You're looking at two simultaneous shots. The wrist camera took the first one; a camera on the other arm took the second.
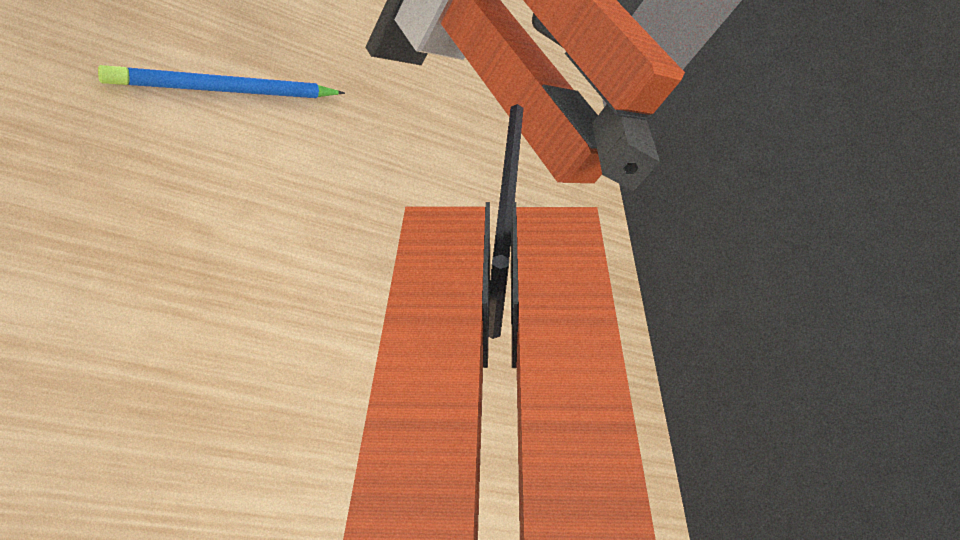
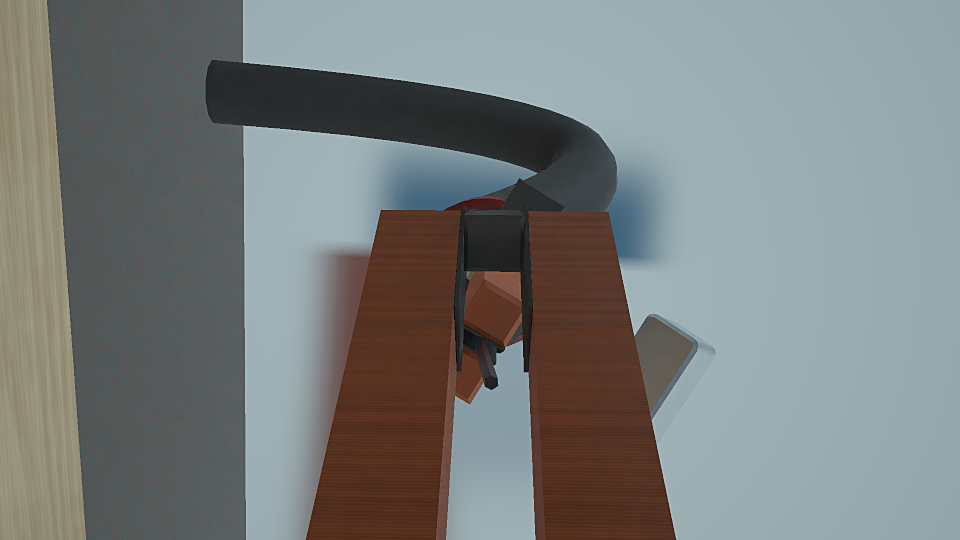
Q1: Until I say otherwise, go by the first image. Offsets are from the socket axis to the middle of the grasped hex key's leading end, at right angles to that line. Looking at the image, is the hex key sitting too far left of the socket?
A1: Yes

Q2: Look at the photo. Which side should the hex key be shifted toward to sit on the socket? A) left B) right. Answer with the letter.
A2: B

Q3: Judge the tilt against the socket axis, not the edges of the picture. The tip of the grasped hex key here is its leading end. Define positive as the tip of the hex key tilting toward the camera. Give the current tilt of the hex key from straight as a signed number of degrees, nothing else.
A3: 2

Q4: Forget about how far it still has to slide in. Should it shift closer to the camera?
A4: No

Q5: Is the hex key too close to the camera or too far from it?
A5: Too close

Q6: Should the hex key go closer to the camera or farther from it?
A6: Farther

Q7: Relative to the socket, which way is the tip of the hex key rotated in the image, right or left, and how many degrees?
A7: Right, 5 degrees
